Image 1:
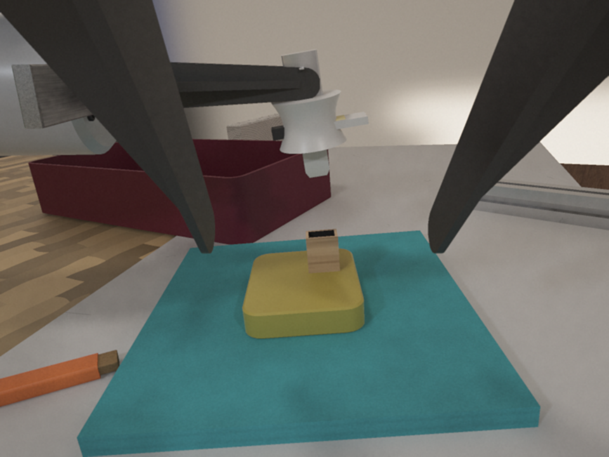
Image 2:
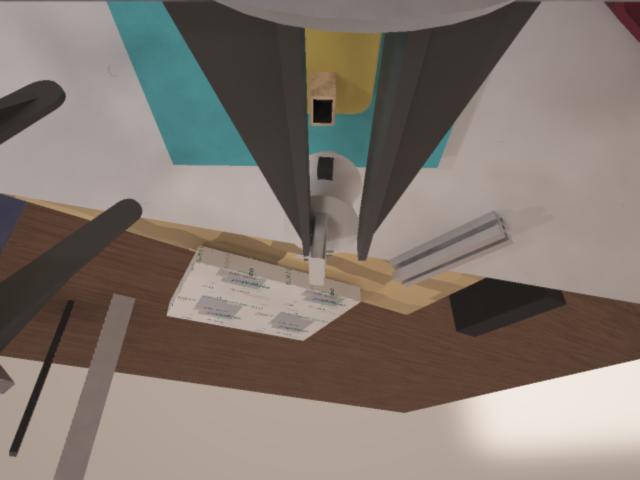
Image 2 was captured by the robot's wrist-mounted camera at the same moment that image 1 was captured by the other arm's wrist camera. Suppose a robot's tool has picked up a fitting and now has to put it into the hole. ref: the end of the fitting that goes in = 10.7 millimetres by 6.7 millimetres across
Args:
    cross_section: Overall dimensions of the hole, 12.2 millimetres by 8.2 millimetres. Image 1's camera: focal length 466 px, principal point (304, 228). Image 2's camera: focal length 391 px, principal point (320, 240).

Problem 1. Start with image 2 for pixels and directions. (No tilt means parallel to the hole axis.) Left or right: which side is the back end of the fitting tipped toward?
Left
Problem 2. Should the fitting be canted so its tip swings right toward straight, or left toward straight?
Left
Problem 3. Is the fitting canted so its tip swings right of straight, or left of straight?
Right
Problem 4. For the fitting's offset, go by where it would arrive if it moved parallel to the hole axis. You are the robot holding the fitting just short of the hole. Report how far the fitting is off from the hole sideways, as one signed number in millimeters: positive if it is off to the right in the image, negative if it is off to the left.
+2.5 mm
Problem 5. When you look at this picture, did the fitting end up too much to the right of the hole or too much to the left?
right
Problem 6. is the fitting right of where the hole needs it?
yes
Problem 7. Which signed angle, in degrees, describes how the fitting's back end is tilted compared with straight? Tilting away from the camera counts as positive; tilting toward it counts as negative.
-5°
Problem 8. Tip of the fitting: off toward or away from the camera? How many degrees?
Away, 5°
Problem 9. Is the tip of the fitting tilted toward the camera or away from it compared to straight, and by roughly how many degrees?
Away from the camera, 5°
